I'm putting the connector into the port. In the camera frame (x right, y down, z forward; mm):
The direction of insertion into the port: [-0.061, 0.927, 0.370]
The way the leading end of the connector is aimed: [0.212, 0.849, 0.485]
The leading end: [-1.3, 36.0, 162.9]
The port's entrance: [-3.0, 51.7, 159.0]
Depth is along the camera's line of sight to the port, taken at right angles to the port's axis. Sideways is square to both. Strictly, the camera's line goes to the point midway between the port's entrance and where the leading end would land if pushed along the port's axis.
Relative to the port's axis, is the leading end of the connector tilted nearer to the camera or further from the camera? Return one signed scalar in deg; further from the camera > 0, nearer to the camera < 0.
9

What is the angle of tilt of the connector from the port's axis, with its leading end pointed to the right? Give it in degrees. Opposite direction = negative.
15

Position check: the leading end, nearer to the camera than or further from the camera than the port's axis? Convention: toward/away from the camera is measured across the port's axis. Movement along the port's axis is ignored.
Further

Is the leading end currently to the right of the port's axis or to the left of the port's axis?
Right
